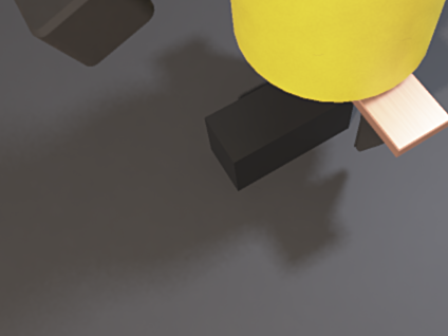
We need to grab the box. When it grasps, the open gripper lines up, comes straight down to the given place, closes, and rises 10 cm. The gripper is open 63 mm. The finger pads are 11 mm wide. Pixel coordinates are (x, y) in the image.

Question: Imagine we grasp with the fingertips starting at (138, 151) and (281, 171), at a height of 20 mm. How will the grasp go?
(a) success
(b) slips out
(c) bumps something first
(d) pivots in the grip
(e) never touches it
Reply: b
